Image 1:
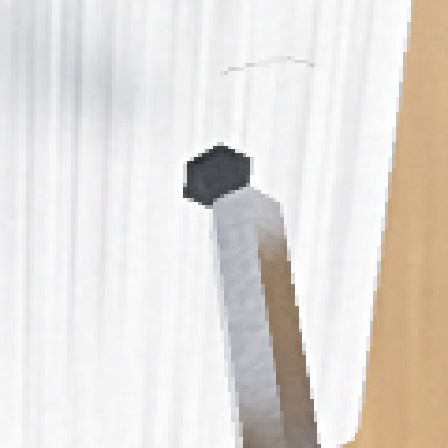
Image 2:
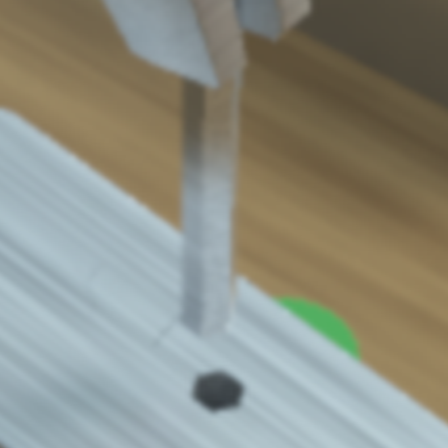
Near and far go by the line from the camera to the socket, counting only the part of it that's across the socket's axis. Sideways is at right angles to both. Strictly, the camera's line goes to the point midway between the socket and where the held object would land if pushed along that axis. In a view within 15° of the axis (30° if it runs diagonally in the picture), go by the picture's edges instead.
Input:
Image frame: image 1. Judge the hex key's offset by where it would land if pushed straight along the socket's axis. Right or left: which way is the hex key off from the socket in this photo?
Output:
It's off to the right.
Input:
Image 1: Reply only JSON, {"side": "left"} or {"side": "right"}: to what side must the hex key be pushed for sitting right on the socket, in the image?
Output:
{"side": "left"}
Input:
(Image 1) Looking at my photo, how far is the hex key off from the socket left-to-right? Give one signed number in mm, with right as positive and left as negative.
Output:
+1.0 mm
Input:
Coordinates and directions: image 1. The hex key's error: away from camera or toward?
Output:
Toward the camera.
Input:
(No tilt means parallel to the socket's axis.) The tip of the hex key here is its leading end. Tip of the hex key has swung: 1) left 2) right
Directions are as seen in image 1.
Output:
2
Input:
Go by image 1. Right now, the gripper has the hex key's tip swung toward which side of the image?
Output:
Right
